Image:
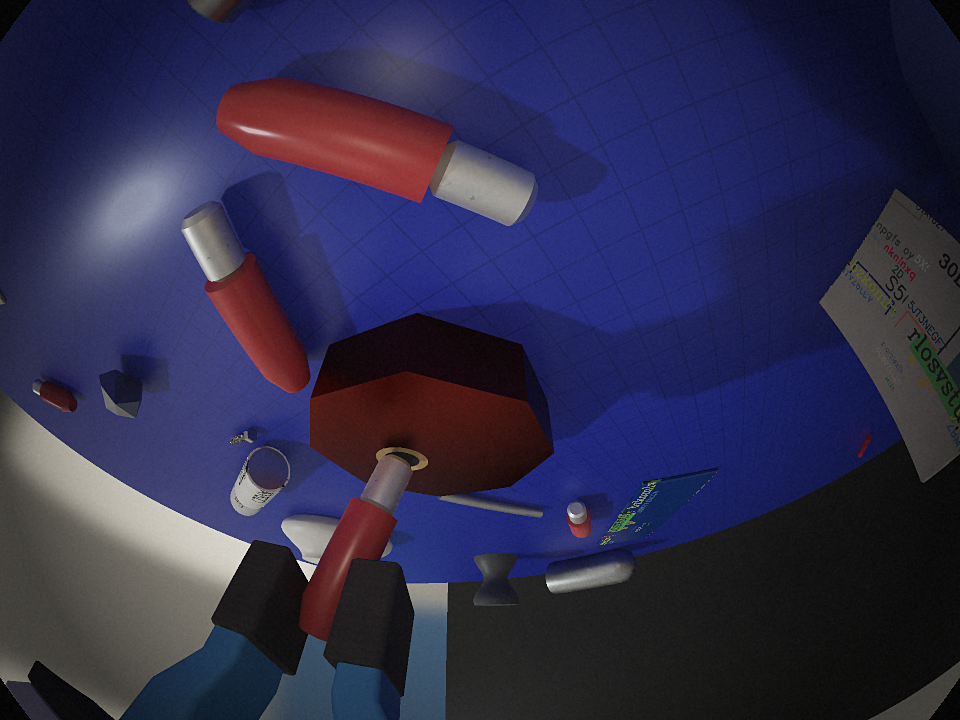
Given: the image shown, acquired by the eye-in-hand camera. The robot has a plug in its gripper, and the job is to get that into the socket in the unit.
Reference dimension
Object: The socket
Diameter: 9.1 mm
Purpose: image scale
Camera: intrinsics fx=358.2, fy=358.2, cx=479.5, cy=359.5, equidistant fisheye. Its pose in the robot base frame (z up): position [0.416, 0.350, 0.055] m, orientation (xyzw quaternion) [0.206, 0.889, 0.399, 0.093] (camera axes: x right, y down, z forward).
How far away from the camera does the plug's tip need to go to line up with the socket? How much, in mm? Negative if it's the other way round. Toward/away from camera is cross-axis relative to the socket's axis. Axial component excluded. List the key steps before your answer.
Tip at x=398, y=461, socket at x=401, y=459
Gap along the axis ≈ 2.1 mm
Pushed straight in, it lands at x=399, y=453
Its miss has a component of 5.6 px nearer to the camera
Scale that way ≈ 1.67 px/mm
Offset = 5.6 / 1.67 = 3.4 mm
Final answer: 3.4
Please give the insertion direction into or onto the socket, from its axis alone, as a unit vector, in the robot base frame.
[0.00, 0.00, -1.00]
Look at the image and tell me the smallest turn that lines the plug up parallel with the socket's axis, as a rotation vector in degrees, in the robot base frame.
[-9, -16, 0]
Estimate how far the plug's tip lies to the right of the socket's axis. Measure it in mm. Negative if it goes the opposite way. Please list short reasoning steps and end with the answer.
Tip at x=398, y=461, socket at x=401, y=459
Gap along the axis ≈ 2.1 mm
Pushed straight in, it lands at x=399, y=453
Its miss has a component of 2.8 px to the left
Scale that way ≈ 3.96 px/mm
Offset = 2.8 / 3.96 = 0.7 mm
Final answer: -0.7
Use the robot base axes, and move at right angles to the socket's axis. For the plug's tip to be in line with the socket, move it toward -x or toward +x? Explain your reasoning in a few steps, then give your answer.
Move to the right ≈ 0.7 mm, along [-0.77, 0.64, 0.00]
Move further from the camera ≈ 3.4 mm, along [0.64, 0.77, 0.00]
x: 0.7 × -0.77 + 3.4 × 0.64 = 1.6 mm
Final answer: +x
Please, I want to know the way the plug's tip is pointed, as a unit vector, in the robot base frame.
[-0.27, 0.15, -0.95]
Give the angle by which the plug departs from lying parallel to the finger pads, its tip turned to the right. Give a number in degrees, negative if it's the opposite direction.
18
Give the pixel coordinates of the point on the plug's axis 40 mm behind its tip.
x=326, y=609
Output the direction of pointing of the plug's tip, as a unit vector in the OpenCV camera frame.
[0.31, -0.70, 0.64]
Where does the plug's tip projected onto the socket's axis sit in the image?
x=400, y=467
